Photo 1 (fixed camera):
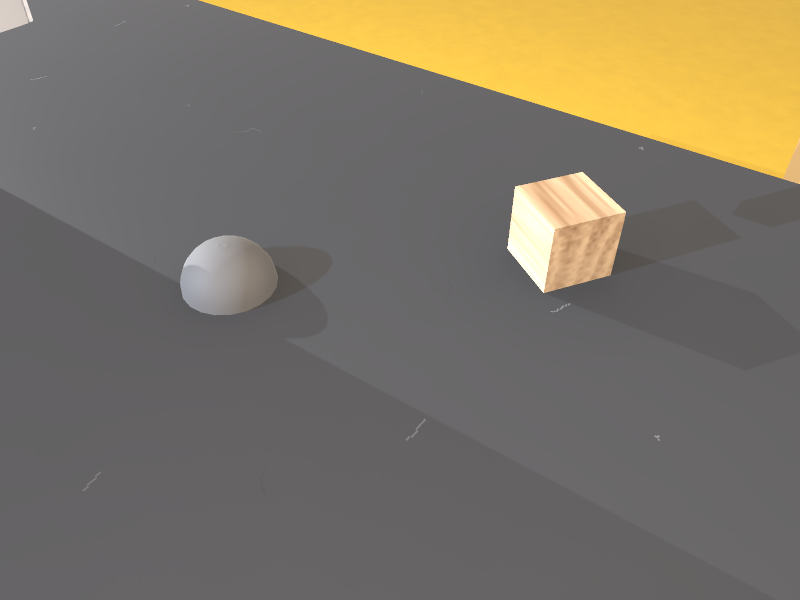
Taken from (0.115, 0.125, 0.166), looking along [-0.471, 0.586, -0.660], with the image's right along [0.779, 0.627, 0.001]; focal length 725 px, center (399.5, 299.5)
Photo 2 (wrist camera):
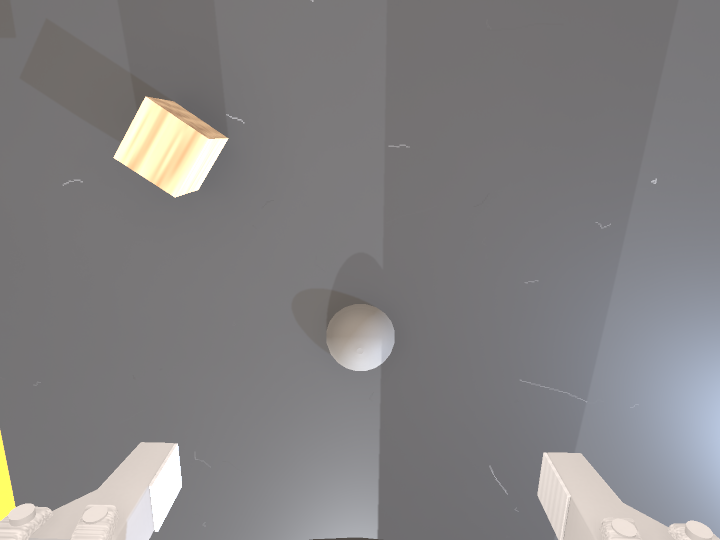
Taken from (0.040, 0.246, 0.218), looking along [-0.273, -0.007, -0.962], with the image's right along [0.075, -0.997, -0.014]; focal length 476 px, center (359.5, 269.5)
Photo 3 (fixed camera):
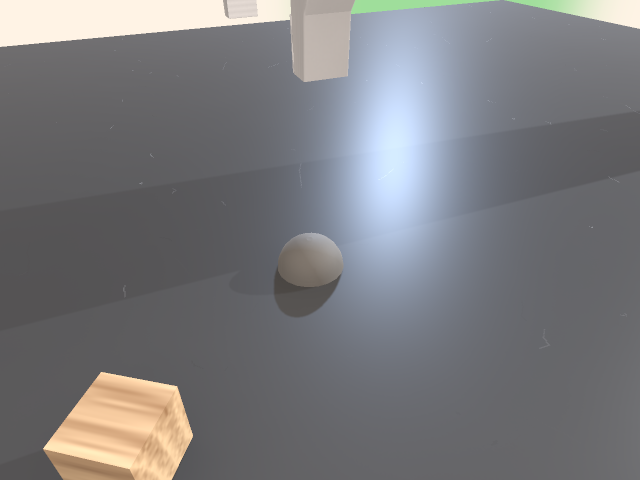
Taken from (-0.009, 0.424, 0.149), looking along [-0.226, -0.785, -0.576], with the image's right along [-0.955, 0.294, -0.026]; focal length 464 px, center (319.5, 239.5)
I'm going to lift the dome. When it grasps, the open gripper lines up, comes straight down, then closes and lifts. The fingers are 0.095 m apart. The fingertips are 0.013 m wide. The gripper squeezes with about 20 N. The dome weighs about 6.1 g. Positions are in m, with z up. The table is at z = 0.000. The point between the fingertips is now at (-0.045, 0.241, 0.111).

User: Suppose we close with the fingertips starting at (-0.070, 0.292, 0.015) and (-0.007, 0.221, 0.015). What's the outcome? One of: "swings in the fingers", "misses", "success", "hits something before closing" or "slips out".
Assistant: misses
